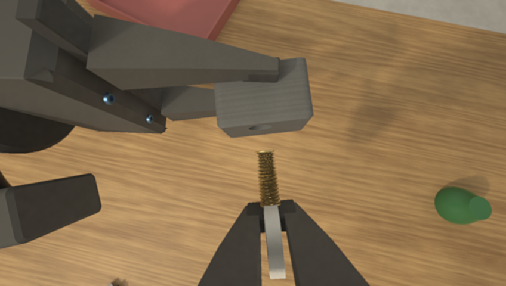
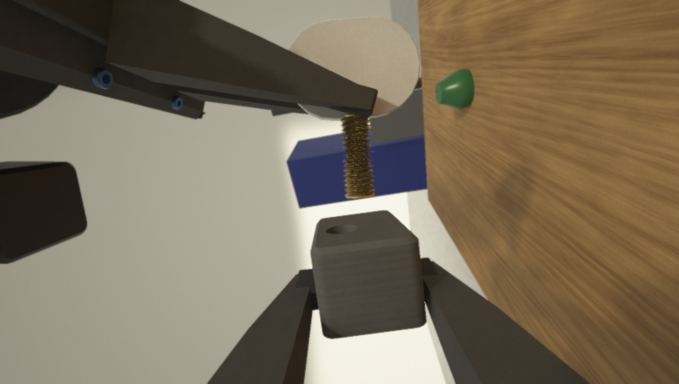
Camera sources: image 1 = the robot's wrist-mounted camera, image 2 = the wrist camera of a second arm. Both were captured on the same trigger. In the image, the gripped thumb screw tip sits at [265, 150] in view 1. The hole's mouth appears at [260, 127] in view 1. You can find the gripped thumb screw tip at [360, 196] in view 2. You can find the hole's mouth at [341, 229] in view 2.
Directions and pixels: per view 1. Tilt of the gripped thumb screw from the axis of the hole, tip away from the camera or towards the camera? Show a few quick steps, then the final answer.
If it were straight, the gripped thumb screw would be seen about 84° from end-on
It's seen about 88° from end-on
Its tail end leans 88 - 84 = 4° away from the camera, so its tip points towards the camera
So: towards

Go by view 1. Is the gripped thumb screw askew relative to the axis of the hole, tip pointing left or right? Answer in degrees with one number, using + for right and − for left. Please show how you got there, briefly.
Tip at [265, 150]
50 mm back along its center line: [275, 258]
If it were straight, that would be at [276, 261]
The difference has a component of 0.6 px left
At about 2.21 px/mm, that's 0.6 / 2.21 = 0.3 mm
Its tail end leans asin(0.3 / 50) = 0° that way
So: 0

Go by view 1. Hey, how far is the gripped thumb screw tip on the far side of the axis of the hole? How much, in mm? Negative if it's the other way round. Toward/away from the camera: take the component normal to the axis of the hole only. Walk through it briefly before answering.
View 1: tip at [265, 150], hole at [260, 127]
View 2: tip at [360, 196], hole at [341, 229]
Let g be the gap along the axis, d the offset away from view 1's camera, and s the offset to the right in view 1
s ≈ 1.0 mm
In view 1 it looks 11.2 mm out along the axis: 0.98 g + 0.21 d = 11.2
In view 2 it looks 7.5 mm across the axis (right is positive): 1.0 d = 7.5
Solving: g = 9.8 mm, d = 7.5 mm
So: 7.5
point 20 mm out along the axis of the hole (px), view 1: [265, 172]
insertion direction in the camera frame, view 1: [-0.10, -0.99, 0.14]
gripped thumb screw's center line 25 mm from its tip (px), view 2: [355, 118]
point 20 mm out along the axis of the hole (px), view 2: [333, 169]
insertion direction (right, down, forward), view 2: [0.13, 0.98, 0.13]
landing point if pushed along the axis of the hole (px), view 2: [363, 225]
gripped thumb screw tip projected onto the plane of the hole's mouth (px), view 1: [262, 130]
